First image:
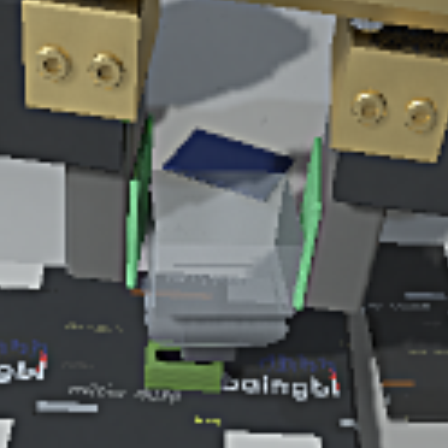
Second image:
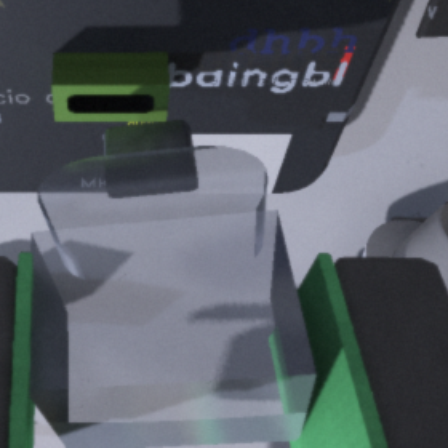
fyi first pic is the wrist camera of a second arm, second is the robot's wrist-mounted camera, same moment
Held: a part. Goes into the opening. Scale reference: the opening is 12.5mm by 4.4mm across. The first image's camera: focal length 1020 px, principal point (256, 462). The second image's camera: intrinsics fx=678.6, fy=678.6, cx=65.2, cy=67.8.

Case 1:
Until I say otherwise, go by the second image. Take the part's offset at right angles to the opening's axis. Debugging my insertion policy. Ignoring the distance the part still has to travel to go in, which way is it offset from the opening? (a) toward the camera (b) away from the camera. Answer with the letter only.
b
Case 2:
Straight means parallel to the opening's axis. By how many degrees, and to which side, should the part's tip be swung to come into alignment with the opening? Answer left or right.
1.8 degrees, right
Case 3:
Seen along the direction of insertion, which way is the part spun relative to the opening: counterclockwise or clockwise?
It's spun counterclockwise.
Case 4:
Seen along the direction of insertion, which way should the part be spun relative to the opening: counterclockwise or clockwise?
It should be spun clockwise.
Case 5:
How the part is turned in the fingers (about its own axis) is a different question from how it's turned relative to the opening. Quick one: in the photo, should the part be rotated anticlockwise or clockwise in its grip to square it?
It should be rotated clockwise in its grip.
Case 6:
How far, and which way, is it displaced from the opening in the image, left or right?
5.0 mm right
